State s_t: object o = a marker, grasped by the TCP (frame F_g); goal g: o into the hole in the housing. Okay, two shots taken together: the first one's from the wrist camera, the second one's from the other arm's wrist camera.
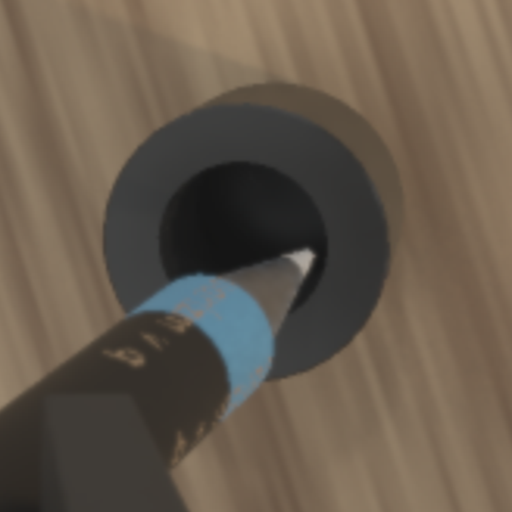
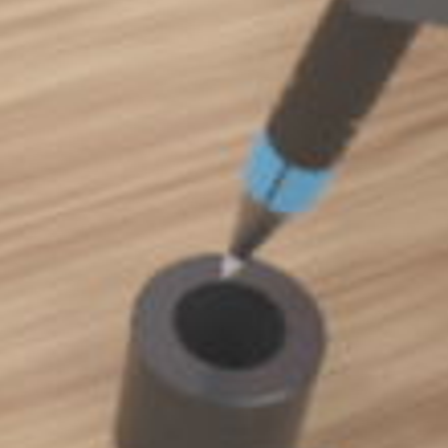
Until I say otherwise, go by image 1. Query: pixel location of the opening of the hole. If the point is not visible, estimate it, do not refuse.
(241, 244)

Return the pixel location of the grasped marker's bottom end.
(307, 255)

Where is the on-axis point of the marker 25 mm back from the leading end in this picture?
(219, 329)

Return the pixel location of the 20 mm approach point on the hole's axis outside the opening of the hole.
(212, 278)

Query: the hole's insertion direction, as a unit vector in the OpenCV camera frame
[0.33, -0.10, 0.94]

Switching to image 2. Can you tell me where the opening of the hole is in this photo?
(230, 324)

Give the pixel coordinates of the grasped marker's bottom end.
(225, 274)

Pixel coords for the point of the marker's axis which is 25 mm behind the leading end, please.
(276, 187)

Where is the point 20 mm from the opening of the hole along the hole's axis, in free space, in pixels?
(249, 235)

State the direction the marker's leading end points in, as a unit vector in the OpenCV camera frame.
[-0.17, 0.54, 0.82]

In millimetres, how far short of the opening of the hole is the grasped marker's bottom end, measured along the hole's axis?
3.4 mm

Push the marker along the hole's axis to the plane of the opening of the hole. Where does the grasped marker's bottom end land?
(222, 288)

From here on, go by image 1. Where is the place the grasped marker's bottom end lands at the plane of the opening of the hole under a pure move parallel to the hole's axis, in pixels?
(310, 250)

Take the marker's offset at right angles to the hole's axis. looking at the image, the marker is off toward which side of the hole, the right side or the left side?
the right side

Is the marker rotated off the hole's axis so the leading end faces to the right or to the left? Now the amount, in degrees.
Right, 12°

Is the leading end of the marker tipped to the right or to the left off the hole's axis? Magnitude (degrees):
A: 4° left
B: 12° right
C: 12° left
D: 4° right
B

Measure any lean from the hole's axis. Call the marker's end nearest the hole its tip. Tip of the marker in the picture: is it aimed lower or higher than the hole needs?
higher

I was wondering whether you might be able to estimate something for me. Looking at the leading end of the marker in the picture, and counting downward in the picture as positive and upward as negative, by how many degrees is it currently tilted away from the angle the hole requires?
-7°

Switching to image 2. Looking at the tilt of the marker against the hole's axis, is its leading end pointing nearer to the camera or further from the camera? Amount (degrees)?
Further, 9°

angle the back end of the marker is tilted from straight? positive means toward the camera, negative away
+9°

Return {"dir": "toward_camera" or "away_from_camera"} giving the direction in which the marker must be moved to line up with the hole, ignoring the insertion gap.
{"dir": "toward_camera"}

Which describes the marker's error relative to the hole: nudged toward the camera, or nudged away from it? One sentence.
It's nudged away from the camera.
